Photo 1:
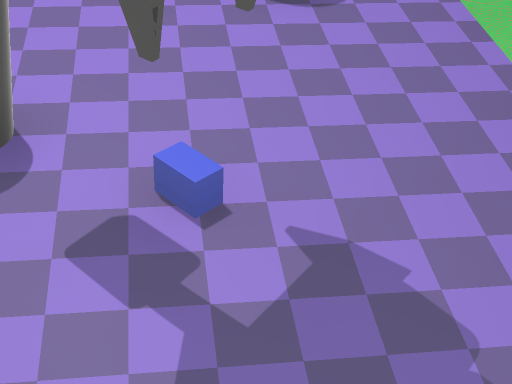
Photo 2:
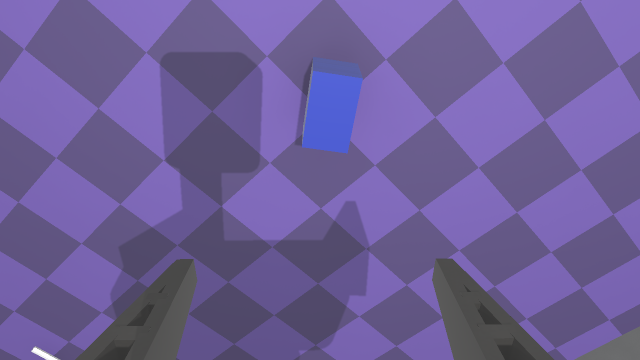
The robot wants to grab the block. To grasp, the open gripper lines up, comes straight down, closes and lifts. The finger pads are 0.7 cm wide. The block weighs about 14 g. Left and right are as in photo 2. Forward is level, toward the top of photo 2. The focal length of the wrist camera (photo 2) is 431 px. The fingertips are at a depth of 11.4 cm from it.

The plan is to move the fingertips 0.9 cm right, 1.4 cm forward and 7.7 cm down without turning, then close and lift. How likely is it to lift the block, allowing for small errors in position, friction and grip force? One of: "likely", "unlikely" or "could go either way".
unlikely
